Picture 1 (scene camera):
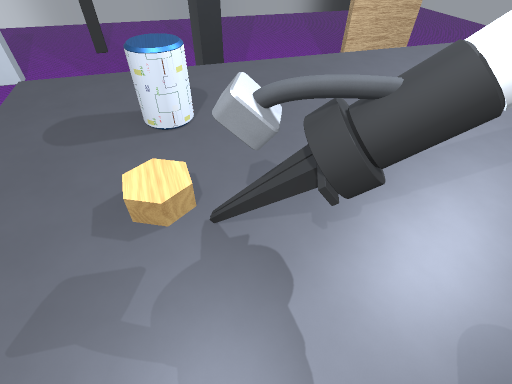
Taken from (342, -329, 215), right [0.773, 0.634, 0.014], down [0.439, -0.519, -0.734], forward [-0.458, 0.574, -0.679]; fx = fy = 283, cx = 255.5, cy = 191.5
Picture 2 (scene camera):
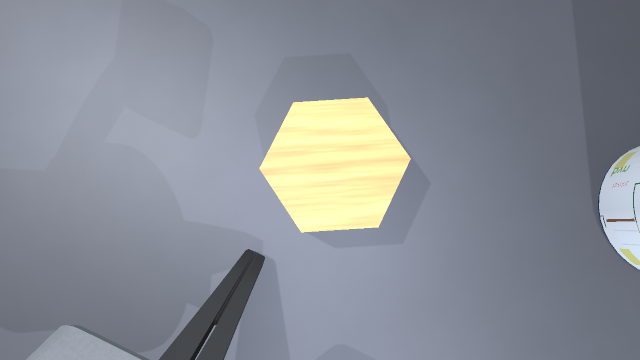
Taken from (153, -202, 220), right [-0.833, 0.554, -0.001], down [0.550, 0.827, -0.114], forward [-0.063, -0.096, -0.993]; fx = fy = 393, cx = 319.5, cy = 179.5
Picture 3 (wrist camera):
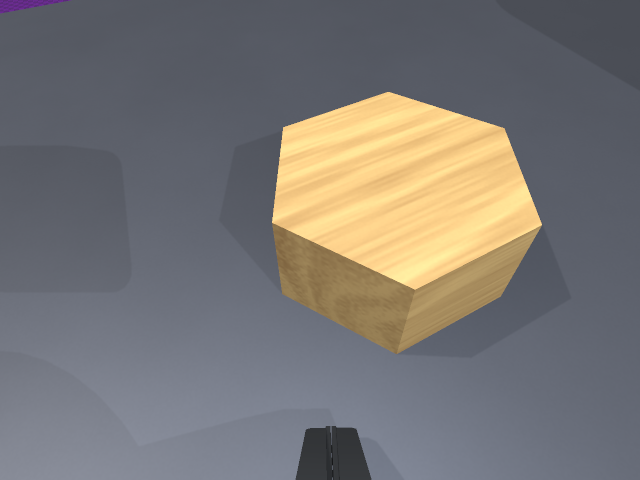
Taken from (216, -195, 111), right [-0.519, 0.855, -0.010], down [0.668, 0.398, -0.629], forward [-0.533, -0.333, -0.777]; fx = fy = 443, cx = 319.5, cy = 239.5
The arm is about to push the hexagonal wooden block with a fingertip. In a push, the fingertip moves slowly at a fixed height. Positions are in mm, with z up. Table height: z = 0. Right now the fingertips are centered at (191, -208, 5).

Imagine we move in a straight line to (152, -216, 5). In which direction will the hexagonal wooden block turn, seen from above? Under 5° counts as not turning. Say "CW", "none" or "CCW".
none

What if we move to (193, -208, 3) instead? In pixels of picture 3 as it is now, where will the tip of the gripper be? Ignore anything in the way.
(326, 448)

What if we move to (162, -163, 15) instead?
(586, 413)
